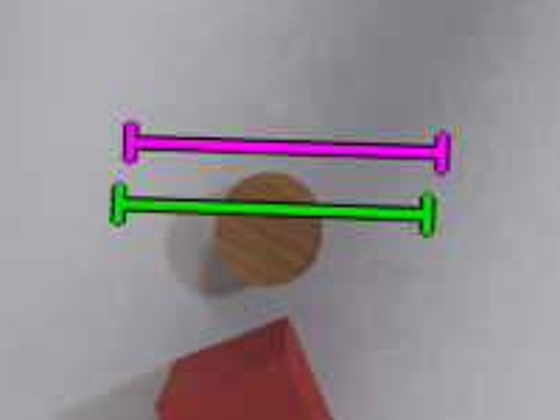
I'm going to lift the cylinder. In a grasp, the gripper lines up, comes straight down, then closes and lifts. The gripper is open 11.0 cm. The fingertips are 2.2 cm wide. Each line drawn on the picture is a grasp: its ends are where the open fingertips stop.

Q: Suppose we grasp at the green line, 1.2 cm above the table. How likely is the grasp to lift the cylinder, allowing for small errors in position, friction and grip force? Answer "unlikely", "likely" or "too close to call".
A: likely
